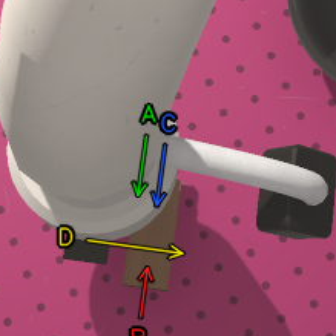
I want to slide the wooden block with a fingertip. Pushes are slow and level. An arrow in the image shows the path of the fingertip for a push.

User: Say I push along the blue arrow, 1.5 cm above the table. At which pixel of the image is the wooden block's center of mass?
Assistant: [152, 233]

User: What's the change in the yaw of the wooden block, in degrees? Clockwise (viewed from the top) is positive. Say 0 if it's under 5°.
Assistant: 0
